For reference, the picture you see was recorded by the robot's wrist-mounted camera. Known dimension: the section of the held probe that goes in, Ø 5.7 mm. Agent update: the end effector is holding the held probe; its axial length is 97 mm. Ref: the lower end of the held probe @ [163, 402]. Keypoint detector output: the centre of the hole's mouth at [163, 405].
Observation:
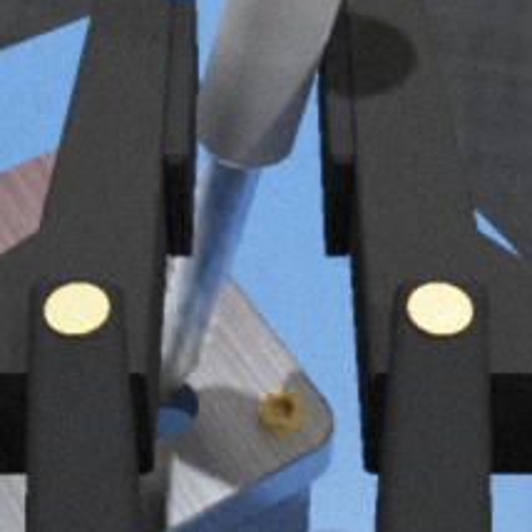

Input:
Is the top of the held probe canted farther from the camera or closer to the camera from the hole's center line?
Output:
Farther

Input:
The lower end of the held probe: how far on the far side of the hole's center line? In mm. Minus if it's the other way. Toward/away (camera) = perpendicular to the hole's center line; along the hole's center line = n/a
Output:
0.2

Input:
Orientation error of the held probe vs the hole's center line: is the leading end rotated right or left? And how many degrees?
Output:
14° left

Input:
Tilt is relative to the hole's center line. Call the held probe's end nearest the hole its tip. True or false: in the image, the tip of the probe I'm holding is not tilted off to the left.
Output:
False
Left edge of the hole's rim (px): [127, 409]
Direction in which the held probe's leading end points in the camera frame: [-0.24, 0.82, 0.52]
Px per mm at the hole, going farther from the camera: 7.7
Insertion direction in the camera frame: [-0.01, 0.75, 0.66]
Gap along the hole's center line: 0.3 mm
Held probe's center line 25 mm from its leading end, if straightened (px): [153, 257]
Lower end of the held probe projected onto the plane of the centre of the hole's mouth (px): [163, 404]
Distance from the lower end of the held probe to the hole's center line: 0.2 mm
